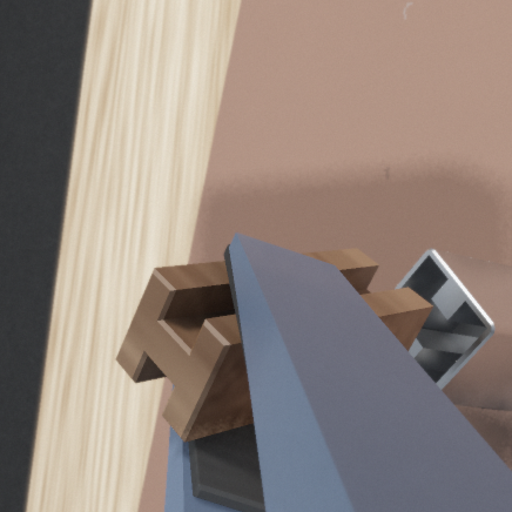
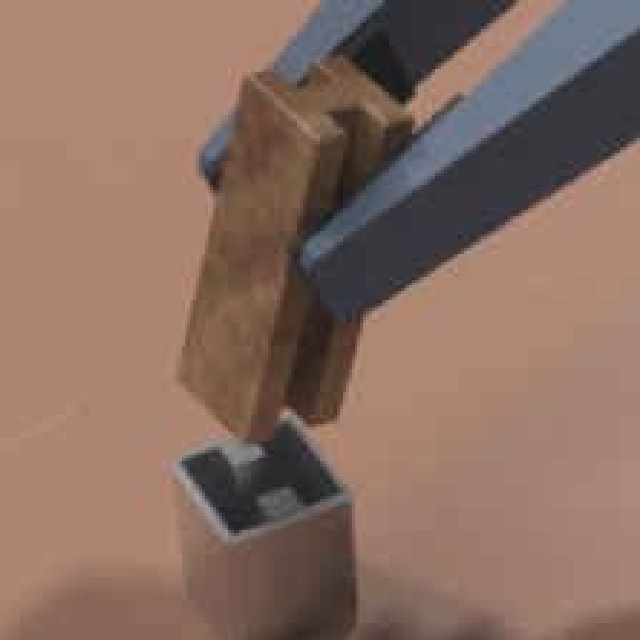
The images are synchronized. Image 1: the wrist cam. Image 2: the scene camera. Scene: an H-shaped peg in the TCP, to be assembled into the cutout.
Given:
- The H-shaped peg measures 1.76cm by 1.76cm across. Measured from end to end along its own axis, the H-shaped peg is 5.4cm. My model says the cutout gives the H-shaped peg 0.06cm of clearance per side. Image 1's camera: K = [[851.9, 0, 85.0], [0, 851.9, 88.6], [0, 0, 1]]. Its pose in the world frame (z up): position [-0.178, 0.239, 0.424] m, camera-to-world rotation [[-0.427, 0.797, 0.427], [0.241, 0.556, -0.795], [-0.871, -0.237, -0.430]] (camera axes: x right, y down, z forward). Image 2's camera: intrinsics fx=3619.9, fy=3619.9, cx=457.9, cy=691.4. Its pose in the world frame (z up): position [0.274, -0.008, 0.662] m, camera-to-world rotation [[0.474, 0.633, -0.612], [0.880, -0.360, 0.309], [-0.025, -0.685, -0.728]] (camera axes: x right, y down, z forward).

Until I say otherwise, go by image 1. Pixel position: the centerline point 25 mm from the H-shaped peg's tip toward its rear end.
(290, 330)
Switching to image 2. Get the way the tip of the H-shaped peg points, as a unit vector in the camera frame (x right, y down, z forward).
[-0.23, 0.75, 0.63]
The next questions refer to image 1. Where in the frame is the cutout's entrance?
(427, 323)
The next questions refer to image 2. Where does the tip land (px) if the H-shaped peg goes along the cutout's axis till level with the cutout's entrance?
(262, 474)
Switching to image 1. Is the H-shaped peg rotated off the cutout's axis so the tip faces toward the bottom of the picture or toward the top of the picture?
Up
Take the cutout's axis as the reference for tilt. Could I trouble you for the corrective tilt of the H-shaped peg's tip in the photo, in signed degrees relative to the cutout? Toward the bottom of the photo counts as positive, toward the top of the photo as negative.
+11°
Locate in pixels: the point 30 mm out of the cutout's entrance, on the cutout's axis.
(310, 303)
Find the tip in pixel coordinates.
(374, 314)
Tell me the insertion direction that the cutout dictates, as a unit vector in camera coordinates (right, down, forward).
[0.87, 0.24, 0.43]
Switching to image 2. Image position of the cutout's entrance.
(261, 476)
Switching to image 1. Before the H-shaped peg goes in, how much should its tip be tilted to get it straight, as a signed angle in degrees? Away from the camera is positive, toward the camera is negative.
-12°
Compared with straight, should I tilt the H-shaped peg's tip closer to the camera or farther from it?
Closer to the camera.
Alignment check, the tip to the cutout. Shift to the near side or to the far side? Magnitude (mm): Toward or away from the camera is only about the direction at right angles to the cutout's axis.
Far side, 0.6 mm
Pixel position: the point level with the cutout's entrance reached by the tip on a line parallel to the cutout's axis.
(429, 323)
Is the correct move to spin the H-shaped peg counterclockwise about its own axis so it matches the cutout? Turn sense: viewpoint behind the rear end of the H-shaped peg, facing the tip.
No
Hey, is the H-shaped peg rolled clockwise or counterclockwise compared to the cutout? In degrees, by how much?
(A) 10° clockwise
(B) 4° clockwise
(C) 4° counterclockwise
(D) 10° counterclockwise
D
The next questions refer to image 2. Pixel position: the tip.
(256, 402)
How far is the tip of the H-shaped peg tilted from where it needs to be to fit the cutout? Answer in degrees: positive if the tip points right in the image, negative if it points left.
-15°
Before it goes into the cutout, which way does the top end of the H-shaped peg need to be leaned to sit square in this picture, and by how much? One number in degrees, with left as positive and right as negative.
15°
